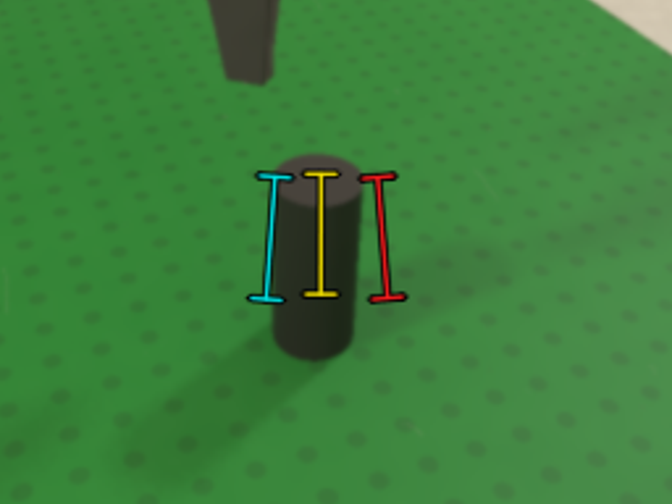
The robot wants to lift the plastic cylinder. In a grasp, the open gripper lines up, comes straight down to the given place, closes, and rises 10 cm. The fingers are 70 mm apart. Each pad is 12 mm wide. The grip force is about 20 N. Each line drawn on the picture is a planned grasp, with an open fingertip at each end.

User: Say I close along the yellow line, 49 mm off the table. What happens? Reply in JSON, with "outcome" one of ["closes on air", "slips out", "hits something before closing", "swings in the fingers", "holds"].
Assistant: {"outcome": "holds"}
